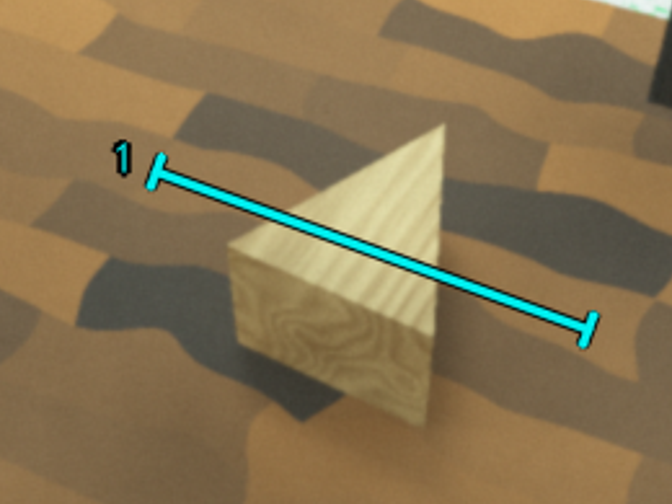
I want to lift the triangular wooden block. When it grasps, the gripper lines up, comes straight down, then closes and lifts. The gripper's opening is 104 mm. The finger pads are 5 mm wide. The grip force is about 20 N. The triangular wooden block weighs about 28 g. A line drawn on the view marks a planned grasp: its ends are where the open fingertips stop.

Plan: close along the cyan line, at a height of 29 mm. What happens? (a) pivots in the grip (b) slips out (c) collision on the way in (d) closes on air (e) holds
e
